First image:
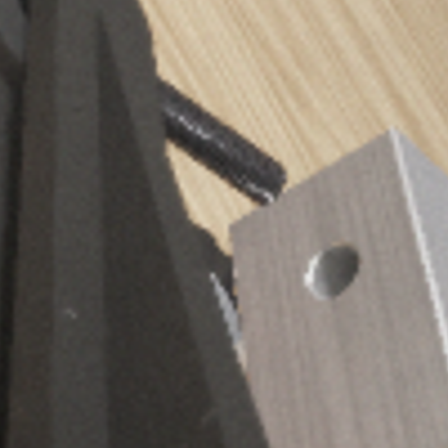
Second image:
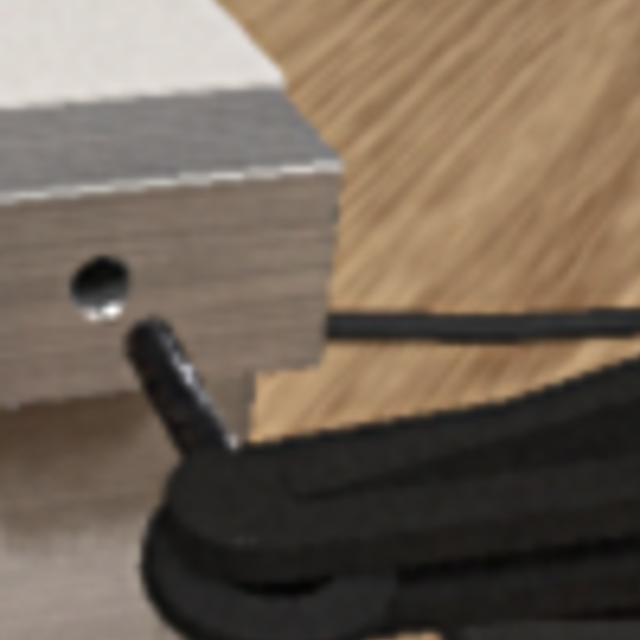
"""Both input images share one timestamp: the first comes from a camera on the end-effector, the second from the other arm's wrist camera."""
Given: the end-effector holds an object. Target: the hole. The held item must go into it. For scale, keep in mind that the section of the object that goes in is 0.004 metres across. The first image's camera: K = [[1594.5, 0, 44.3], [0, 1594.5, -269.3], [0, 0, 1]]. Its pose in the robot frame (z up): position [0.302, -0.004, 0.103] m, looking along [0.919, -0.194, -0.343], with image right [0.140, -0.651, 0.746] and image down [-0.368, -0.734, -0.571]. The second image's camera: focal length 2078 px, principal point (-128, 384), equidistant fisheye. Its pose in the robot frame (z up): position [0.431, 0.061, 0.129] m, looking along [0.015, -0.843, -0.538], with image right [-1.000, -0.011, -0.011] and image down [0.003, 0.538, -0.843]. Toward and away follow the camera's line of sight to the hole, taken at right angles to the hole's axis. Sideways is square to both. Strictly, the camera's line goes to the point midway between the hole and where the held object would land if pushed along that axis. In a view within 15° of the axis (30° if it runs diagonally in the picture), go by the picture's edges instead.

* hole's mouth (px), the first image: (333, 269)
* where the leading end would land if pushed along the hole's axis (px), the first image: (352, 257)
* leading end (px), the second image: (147, 338)

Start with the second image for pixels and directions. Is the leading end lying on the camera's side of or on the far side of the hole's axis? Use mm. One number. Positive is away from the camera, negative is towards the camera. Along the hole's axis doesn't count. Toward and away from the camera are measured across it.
-2

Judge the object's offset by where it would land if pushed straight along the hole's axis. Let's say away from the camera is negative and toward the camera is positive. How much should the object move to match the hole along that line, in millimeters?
-2 mm
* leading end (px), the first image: (270, 185)
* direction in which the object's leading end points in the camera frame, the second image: [-0.21, -0.59, 0.78]
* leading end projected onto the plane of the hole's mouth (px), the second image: (101, 262)
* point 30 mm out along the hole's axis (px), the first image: (107, 76)
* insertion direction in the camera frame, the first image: [0.67, 0.64, 0.38]
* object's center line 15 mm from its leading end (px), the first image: (143, 94)
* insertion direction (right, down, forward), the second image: [-0.20, -0.53, 0.83]
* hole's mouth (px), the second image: (102, 286)
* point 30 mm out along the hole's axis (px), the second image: (230, 504)

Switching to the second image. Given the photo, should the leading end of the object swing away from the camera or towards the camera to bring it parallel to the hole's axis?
away
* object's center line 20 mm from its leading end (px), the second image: (240, 510)

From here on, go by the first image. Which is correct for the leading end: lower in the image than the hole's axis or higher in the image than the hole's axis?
higher
